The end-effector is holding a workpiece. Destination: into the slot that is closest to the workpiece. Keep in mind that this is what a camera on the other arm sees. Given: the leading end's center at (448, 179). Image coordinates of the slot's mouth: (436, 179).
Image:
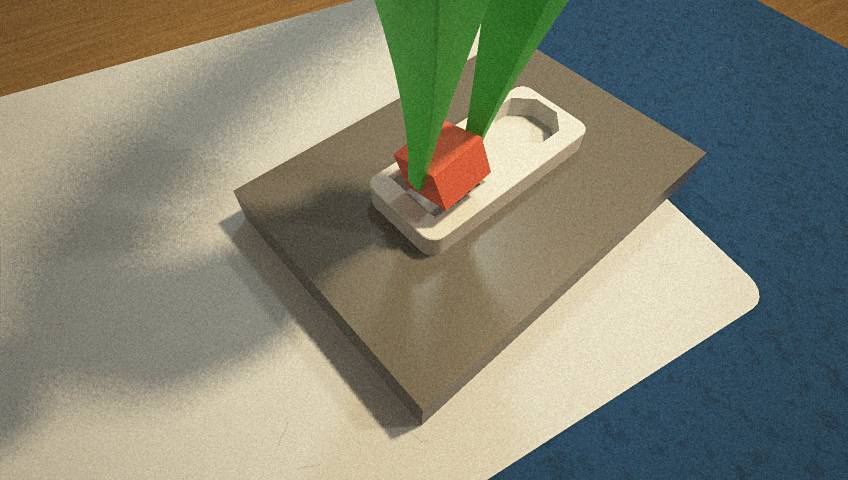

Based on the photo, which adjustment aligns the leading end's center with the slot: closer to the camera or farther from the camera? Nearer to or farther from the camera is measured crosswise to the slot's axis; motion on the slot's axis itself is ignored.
farther
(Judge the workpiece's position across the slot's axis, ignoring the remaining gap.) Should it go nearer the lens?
No
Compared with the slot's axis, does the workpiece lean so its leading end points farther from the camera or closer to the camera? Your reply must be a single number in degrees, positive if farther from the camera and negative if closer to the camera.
-6
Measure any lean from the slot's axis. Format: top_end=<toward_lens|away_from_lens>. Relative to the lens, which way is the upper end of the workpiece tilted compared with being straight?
top_end=away_from_lens
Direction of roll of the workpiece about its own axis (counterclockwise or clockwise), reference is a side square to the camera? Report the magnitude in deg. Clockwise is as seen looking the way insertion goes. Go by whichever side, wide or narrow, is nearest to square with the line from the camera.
29° counterclockwise
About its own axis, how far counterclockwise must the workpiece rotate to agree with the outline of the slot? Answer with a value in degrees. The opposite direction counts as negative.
1
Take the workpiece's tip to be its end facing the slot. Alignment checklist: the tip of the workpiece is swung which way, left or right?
right
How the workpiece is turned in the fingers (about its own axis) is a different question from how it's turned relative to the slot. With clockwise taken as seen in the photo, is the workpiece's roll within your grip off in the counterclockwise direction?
No
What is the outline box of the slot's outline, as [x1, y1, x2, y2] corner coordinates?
[392, 147, 481, 214]
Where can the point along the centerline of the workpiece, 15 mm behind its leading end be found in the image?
(441, 159)
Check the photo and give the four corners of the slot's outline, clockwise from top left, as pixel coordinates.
(392, 176), (438, 147), (481, 181), (434, 214)
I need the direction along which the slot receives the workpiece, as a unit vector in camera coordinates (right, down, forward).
[-0.02, 0.56, 0.83]
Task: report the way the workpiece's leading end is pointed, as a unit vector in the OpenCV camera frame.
[0.30, 0.63, 0.71]
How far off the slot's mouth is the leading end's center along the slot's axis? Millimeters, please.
9.6 mm
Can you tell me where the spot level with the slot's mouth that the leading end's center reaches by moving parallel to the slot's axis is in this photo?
(447, 191)
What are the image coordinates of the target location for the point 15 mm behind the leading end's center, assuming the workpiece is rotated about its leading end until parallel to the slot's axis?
(450, 160)
